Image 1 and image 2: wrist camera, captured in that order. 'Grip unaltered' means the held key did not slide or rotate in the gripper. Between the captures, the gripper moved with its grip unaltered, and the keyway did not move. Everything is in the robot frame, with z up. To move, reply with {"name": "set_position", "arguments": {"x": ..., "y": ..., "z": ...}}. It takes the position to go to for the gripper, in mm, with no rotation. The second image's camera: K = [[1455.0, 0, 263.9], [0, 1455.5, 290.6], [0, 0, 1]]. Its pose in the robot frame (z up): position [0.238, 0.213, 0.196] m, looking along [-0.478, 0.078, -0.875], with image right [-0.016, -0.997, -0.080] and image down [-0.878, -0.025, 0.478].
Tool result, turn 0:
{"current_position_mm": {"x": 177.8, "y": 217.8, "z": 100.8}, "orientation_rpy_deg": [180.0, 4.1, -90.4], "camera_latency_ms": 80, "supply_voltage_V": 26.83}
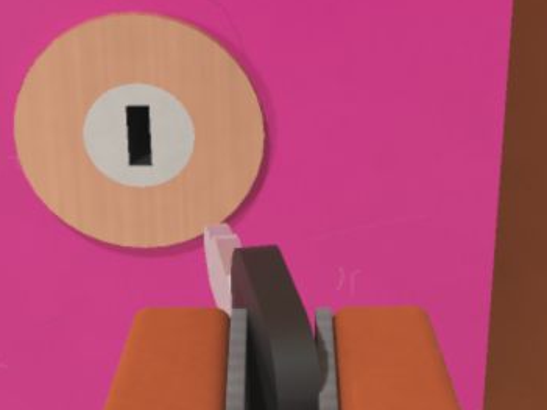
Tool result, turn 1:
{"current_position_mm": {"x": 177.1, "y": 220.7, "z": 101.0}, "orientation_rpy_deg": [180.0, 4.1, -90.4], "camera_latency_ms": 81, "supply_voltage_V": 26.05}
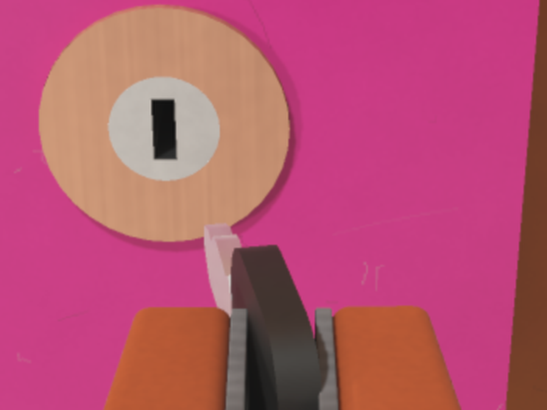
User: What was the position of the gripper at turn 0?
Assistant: {"x": 177.8, "y": 217.8, "z": 100.8}
